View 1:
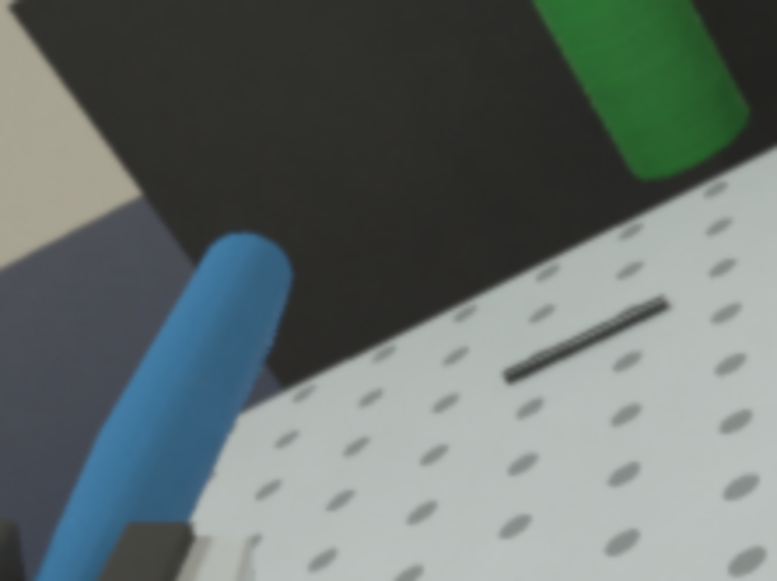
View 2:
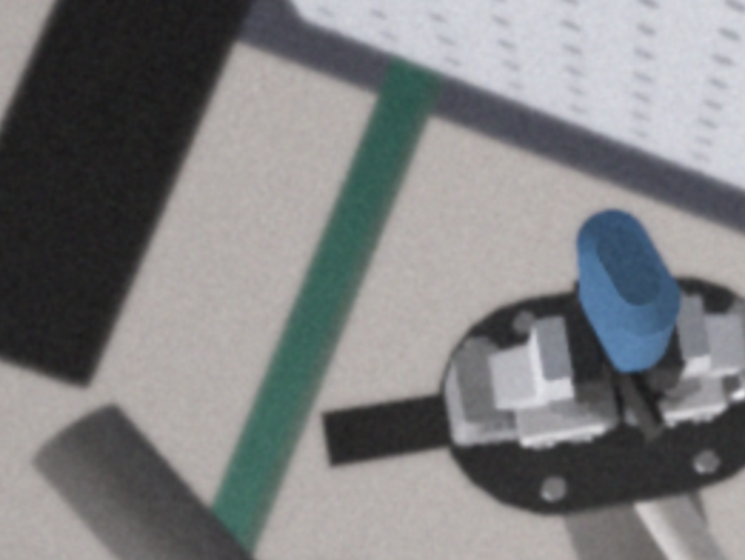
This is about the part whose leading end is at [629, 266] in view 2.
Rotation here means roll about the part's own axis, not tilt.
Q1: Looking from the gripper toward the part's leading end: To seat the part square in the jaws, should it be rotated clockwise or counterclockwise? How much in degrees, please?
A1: 20 degrees counterclockwise
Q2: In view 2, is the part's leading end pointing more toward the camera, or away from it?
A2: toward
